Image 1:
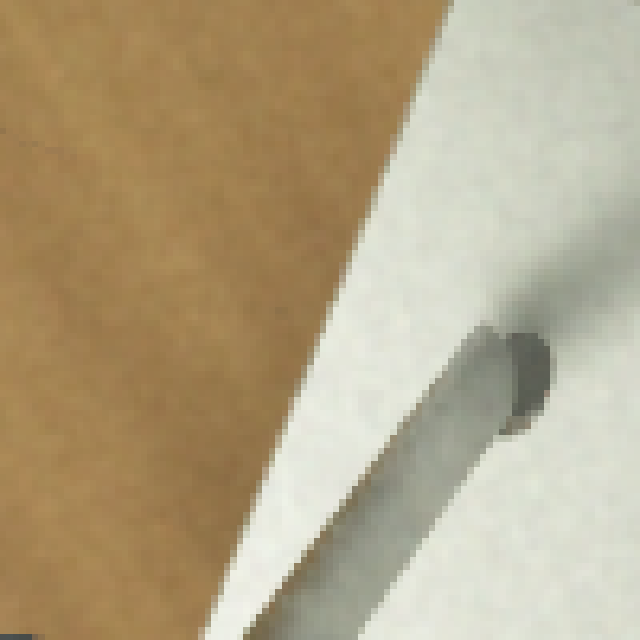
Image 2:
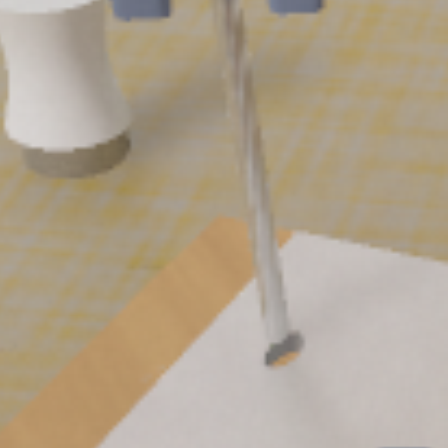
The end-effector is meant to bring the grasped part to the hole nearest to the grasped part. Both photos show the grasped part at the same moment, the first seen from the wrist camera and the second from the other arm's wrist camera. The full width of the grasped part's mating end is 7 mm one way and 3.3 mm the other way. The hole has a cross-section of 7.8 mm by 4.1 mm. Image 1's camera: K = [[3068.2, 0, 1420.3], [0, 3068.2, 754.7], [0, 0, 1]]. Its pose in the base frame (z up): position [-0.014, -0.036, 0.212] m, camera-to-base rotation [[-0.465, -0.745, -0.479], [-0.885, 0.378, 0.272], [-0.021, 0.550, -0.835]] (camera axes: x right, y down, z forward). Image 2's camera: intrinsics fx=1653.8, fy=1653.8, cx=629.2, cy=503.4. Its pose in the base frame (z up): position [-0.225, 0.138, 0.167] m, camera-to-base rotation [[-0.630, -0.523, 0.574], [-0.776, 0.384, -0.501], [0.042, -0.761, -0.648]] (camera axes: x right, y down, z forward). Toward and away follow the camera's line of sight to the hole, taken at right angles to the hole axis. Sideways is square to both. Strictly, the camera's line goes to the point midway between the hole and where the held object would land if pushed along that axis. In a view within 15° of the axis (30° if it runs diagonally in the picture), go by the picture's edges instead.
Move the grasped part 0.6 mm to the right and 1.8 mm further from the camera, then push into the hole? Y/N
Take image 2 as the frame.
No. That move goes the wrong way. Turn the grasped part 25° clockwise, as seen from its tail end. Move the grasped part 0.6 mm to the right and 1.8 mm nearer to the camera. Then guide it straight in.

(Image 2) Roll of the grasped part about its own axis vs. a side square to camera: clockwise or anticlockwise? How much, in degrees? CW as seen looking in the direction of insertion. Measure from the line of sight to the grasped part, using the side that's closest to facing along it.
Can't tell exactly from this view: somewhere between 30° clockwise and 3° anticlockwise. I'd look again from closer, or from another side.

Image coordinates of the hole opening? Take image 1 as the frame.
(513, 386)

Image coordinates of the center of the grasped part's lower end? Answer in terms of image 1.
(489, 375)

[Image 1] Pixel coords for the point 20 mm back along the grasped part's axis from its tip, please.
(379, 529)

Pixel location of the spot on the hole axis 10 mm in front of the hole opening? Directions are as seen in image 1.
(469, 461)

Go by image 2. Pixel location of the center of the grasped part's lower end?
(277, 328)

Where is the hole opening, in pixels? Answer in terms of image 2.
(284, 350)

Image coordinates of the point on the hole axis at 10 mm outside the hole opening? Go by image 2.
(276, 285)

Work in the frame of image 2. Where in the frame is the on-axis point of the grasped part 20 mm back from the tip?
(255, 191)

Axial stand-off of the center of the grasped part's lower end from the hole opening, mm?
2.2 mm

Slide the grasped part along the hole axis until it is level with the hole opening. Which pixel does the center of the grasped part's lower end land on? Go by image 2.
(278, 342)

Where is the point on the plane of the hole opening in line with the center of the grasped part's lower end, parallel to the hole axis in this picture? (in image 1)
(499, 360)

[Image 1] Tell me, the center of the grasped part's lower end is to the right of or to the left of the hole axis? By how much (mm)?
1.6 mm left

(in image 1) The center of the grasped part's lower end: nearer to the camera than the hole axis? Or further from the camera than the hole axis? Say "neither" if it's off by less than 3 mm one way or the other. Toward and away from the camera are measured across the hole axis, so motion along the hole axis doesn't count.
neither

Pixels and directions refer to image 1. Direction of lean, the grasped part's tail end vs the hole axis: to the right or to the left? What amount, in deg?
2° left

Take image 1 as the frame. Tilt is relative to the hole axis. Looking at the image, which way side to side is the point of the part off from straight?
Right
